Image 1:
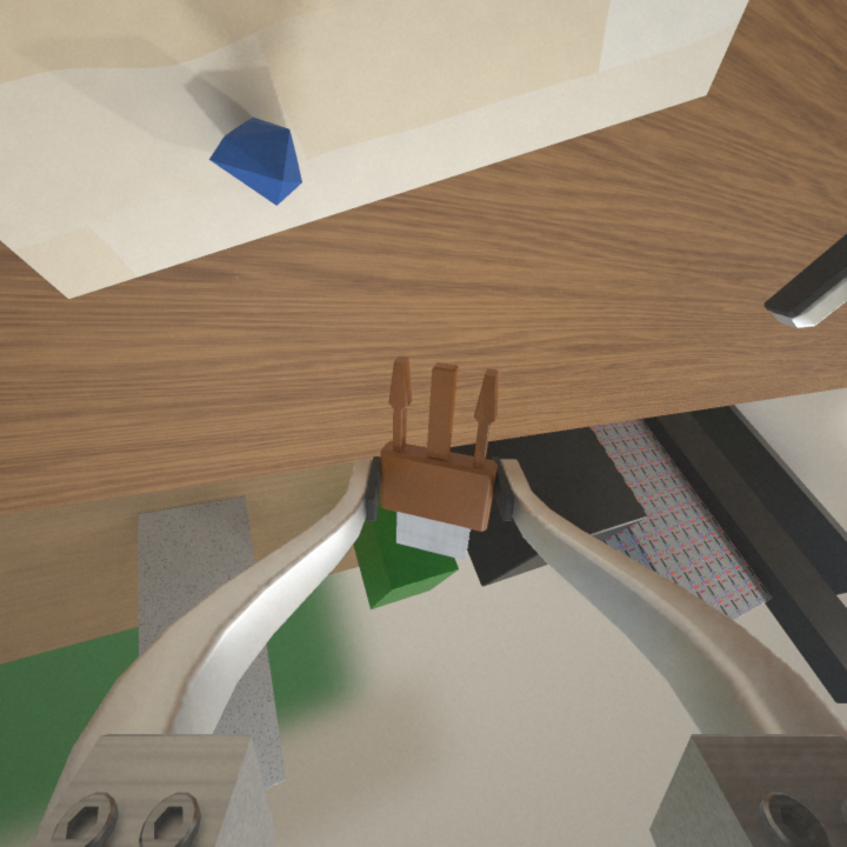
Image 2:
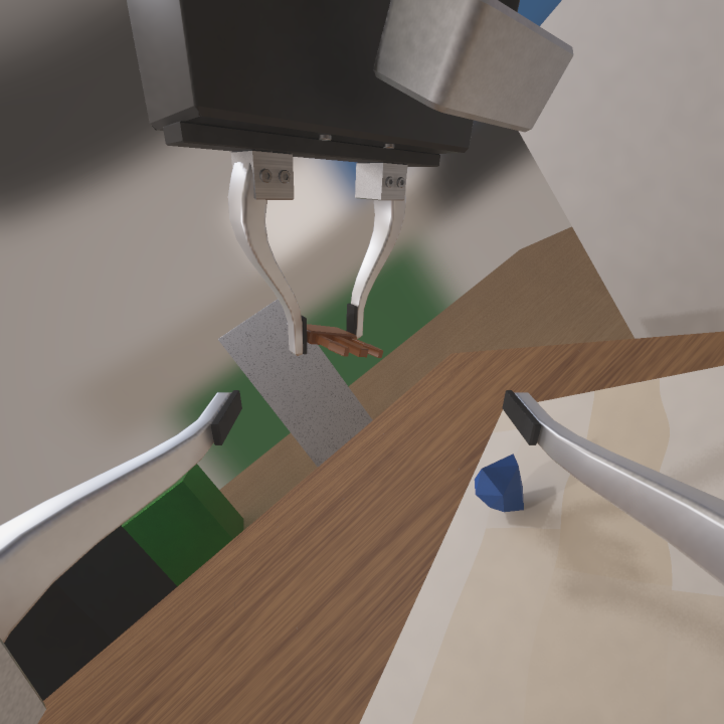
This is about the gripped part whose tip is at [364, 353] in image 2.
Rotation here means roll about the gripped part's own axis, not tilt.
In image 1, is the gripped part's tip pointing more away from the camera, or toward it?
Toward
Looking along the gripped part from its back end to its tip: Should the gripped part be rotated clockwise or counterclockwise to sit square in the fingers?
Clockwise
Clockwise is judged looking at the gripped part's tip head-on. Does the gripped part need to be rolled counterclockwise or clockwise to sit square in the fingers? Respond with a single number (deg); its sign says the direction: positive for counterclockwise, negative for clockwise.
16.7
